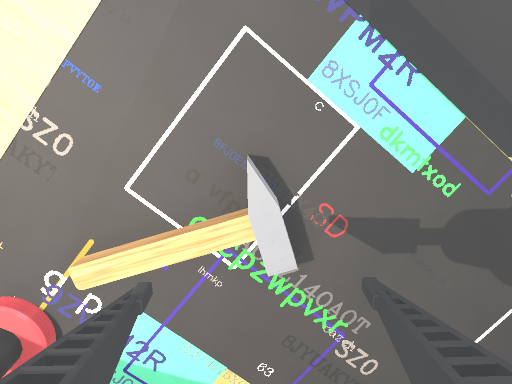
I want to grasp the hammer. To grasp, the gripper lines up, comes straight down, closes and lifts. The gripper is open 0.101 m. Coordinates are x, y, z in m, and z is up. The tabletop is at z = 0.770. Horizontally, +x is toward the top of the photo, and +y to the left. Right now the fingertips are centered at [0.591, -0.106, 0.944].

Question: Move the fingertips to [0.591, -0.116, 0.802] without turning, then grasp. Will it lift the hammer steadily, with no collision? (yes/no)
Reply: no

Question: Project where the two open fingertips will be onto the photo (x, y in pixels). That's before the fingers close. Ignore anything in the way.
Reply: [209, 202] and [324, 200]

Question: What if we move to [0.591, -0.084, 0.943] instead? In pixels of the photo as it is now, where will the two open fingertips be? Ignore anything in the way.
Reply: [107, 287] and [316, 283]

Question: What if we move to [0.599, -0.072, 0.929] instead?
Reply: [93, 260] and [289, 256]

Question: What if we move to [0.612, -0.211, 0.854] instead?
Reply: [331, 195] and [472, 192]

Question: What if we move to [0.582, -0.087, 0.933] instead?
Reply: [123, 292] and [317, 288]

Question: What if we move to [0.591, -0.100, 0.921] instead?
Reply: [153, 265] and [338, 262]

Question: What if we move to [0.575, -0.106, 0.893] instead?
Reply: [176, 268] and [335, 265]

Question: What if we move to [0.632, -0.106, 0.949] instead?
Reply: [141, 211] and [371, 206]

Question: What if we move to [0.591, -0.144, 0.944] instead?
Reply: [232, 287] and [440, 283]
